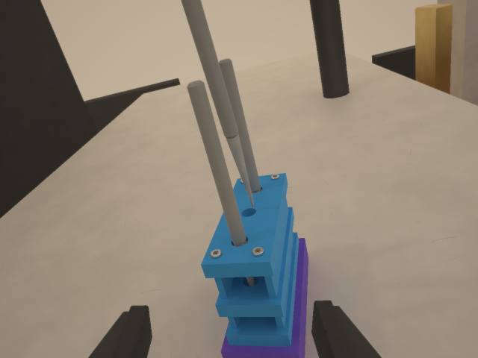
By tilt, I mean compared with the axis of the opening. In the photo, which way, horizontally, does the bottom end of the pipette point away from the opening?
Right
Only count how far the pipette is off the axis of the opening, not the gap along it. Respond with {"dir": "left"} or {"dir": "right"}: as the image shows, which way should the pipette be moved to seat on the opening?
{"dir": "left"}
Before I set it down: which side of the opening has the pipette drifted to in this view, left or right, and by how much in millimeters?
Right, 3.1 millimeters
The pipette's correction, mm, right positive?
-3.1 mm
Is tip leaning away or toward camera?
away
